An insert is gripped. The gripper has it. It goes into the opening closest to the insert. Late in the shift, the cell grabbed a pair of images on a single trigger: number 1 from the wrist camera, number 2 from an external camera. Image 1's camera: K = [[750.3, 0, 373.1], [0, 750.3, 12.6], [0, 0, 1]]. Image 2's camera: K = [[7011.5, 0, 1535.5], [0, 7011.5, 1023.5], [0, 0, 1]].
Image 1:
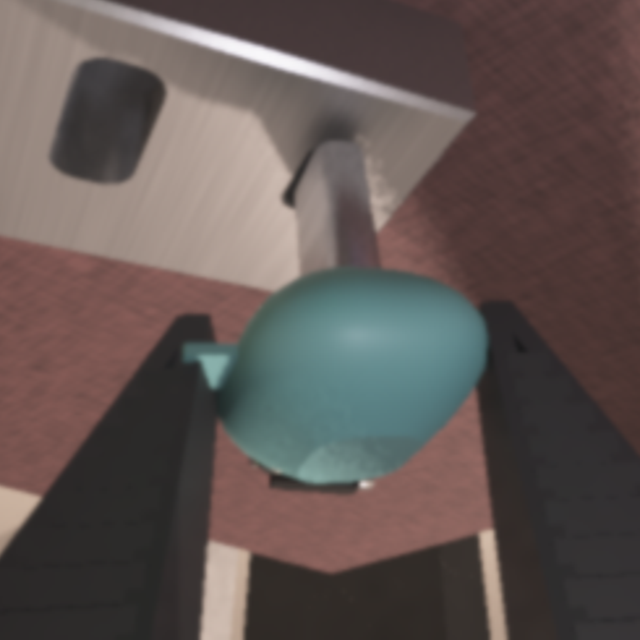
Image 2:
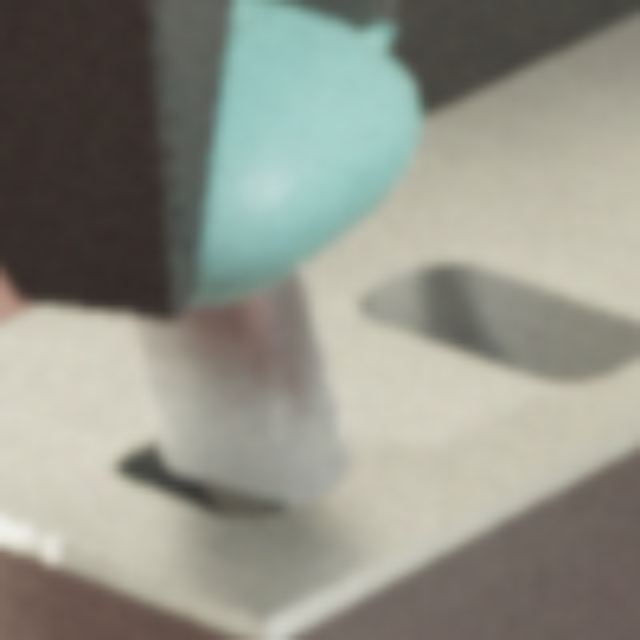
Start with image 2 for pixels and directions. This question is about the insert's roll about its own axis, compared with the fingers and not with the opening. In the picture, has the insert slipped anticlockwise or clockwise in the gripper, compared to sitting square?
clockwise

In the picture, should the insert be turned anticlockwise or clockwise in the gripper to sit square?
anticlockwise

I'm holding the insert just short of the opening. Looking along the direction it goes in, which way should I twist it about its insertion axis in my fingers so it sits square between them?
Counterclockwise

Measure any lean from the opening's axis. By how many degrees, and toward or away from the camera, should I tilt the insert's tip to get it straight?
4 degrees, toward the camera.

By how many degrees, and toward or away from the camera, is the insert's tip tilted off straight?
4 degrees, away from the camera.

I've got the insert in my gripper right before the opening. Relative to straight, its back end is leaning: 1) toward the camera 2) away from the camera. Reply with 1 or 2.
1

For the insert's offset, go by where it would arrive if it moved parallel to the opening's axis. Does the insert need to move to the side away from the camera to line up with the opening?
Yes

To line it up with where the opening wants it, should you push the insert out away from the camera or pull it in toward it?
Push out

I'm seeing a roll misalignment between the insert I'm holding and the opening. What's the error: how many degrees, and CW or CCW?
6° CCW

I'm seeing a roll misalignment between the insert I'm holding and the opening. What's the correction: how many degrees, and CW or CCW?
6° CW

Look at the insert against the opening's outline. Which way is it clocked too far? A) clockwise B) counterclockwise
B

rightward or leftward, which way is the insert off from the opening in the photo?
rightward

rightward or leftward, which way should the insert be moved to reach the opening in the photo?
leftward

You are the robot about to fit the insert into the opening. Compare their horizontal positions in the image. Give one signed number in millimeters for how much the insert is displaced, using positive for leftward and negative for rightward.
-5 mm

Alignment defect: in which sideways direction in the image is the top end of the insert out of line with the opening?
Left

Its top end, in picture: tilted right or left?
left

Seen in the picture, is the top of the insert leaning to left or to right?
left
